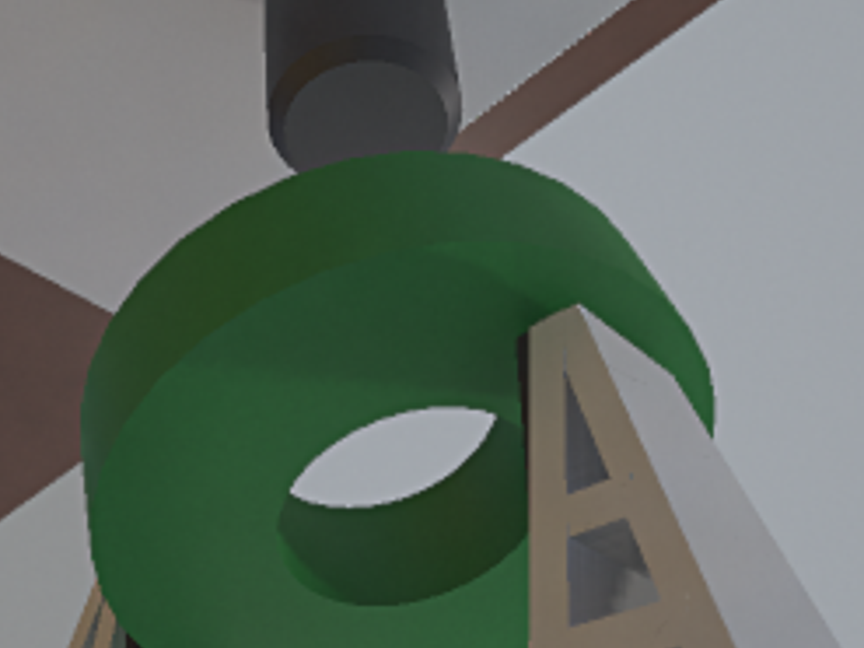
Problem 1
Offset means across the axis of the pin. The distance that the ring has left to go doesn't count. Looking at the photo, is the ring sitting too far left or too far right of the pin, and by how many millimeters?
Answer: Too far left, 1.7 mm
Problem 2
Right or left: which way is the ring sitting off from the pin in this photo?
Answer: left
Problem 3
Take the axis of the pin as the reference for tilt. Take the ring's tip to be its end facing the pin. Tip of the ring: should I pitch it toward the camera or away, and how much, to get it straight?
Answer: Toward, 12°
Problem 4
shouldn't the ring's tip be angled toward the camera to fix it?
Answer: yes
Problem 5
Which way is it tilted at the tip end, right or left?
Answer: left
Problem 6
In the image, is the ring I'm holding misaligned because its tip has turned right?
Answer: No
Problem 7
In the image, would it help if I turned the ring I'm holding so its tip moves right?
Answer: Yes
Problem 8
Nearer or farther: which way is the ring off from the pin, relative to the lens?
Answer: Farther
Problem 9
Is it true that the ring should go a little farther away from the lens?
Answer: No
